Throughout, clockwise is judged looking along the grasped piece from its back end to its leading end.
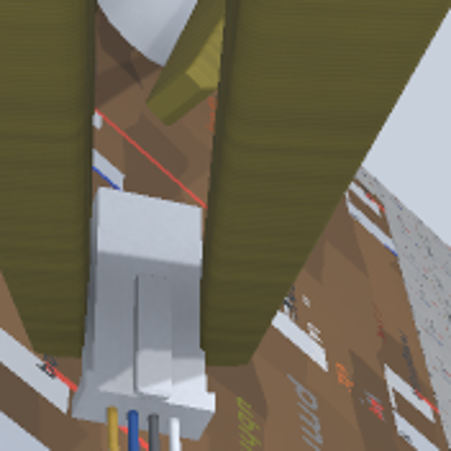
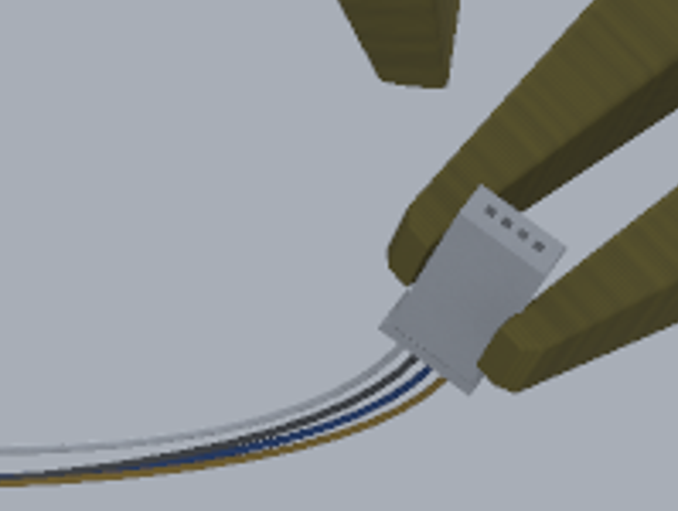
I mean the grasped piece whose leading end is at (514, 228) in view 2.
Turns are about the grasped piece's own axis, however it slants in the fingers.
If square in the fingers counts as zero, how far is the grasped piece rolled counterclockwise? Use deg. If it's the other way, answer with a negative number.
-15
